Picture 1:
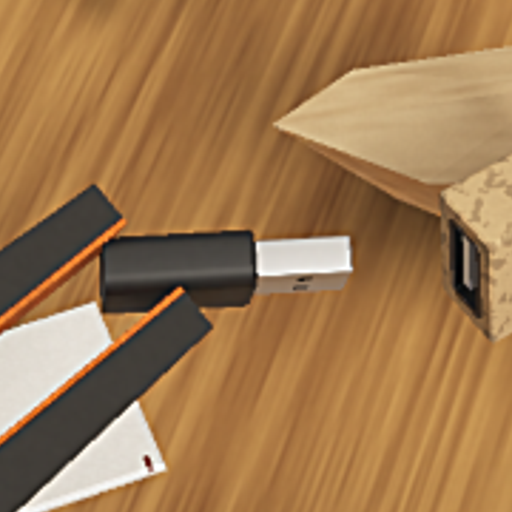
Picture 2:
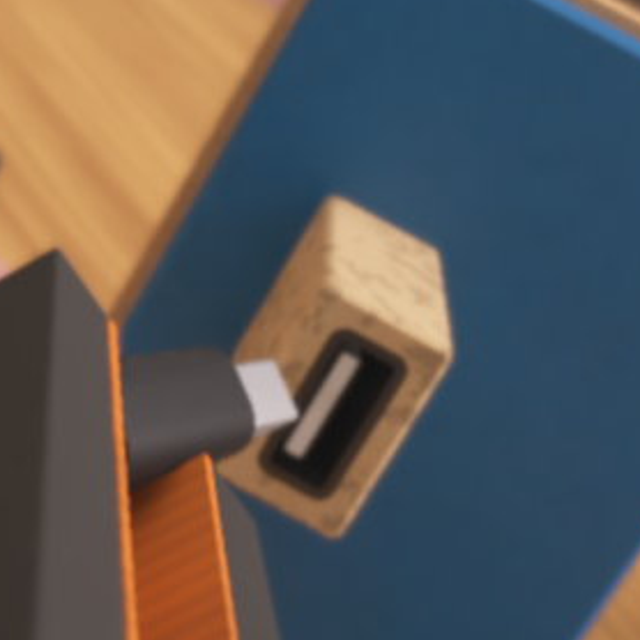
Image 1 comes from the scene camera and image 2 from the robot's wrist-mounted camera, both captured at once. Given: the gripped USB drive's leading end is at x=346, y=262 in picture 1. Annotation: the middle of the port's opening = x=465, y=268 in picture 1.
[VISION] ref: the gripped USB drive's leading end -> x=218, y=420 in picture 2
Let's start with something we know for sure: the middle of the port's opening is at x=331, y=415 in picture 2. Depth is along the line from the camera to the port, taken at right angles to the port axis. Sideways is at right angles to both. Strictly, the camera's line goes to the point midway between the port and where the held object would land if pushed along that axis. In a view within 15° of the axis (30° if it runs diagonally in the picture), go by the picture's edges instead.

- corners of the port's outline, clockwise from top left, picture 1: x=453, y=223, x=475, y=248, x=477, y=313, x=455, y=288
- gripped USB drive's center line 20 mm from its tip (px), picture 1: x=187, y=271
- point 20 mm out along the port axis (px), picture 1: x=331, y=342
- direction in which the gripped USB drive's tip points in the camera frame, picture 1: [0.99, -0.03, 0.13]
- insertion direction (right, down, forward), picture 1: [0.83, -0.38, 0.40]
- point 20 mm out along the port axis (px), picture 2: x=329, y=540
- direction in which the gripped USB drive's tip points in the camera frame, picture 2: [0.50, 0.12, 0.86]
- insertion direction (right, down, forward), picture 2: [0.17, -0.20, 0.97]
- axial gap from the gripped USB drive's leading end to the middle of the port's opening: 11.7 mm
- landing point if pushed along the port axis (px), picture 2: x=228, y=356
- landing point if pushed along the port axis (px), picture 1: x=423, y=221
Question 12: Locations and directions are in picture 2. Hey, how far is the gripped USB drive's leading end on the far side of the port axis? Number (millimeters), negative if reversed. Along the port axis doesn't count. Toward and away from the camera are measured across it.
-3.9
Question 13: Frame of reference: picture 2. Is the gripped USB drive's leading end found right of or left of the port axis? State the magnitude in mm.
8.5 mm left
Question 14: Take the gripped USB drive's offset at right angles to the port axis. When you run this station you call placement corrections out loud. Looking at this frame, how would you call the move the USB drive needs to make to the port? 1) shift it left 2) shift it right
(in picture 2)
2
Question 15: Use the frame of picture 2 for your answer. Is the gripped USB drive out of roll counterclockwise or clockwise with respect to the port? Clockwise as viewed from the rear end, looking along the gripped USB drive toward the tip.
clockwise
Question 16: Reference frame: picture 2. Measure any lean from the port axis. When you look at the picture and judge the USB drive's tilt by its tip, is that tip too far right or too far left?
The tip is too far right.
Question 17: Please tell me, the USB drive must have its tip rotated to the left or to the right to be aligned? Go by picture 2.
To the left.
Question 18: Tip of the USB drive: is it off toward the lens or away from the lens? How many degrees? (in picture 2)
Away from the lens, 17°
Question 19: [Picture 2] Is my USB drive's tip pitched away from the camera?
Yes.
